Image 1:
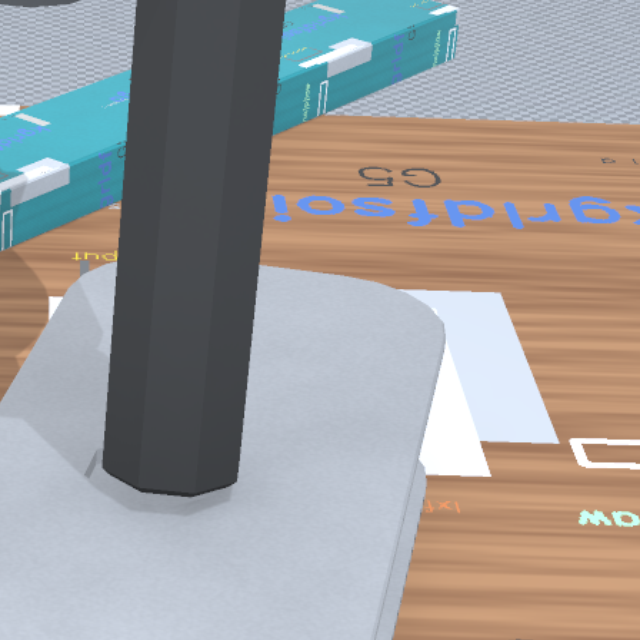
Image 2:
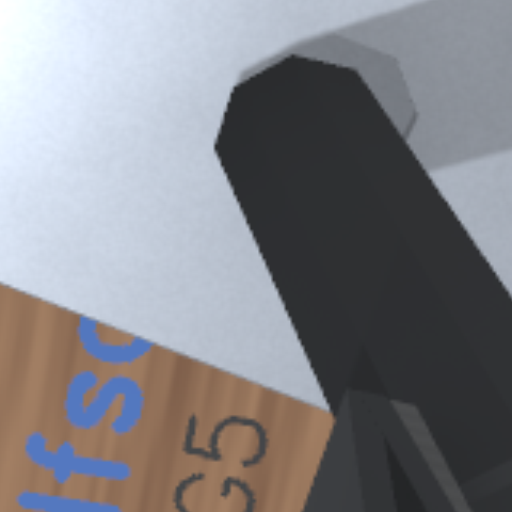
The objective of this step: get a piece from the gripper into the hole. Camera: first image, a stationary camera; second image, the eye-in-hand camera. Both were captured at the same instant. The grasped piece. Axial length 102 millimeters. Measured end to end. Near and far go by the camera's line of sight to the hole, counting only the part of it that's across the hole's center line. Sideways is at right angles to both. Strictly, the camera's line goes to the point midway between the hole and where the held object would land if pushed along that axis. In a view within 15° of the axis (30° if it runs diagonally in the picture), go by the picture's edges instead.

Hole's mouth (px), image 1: (155, 471)
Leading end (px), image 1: (170, 471)
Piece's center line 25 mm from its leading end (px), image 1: (185, 301)
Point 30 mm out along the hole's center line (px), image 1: (168, 276)
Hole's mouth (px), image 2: (330, 116)
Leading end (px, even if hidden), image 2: (297, 132)
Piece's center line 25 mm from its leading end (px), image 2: (340, 208)
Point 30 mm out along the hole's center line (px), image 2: (360, 198)
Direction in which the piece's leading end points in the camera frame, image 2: [0.03, -0.36, 0.93]
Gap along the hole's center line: 2.1 mm
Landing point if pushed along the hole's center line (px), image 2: (295, 126)
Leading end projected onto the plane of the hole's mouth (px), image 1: (169, 484)
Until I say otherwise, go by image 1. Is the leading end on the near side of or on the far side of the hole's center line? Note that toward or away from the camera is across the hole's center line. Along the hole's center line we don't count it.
Near side
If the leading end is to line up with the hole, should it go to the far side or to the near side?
Far side
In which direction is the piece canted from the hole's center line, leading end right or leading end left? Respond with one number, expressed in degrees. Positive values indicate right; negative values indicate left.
-1
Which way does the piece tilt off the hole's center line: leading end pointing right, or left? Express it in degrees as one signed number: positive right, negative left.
-1
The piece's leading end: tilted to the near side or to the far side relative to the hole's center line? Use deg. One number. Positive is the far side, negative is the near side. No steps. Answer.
-5
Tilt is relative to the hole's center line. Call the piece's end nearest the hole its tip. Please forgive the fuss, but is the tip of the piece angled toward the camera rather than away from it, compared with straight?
Yes
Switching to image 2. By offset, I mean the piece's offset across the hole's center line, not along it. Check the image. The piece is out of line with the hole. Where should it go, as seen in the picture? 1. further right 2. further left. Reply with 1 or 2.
1
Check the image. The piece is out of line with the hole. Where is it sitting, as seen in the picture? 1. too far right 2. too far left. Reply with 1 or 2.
2
